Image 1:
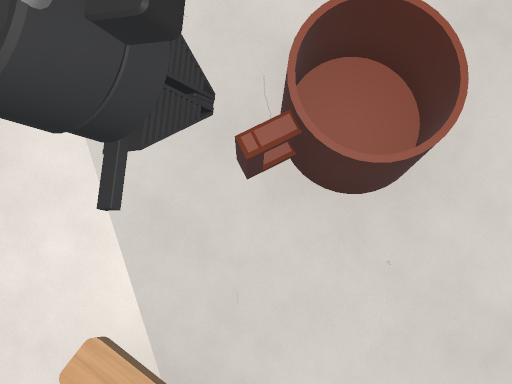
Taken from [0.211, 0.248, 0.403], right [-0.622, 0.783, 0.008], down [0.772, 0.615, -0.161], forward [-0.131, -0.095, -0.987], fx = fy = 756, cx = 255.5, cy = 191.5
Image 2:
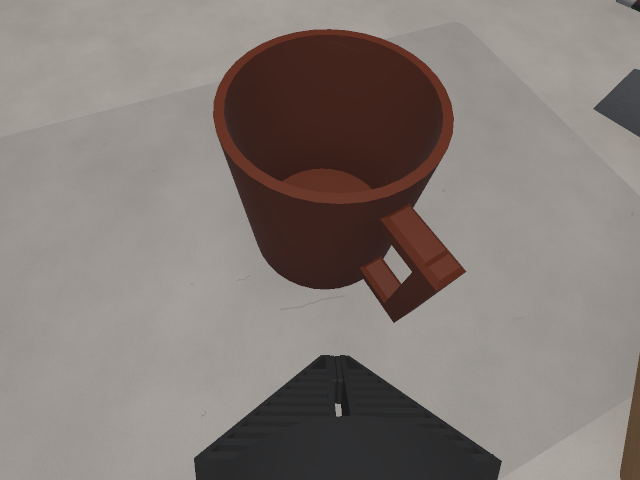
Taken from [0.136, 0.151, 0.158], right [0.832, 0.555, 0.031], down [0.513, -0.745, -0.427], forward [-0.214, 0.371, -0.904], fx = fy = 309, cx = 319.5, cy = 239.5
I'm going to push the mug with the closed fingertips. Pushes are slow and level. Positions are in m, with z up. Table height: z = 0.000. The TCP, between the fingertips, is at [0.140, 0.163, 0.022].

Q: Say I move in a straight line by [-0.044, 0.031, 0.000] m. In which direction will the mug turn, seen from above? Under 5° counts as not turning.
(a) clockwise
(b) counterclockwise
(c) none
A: a

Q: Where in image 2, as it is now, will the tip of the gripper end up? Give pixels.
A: [290, 253]

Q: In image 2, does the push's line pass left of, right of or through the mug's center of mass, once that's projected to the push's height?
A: Left of it
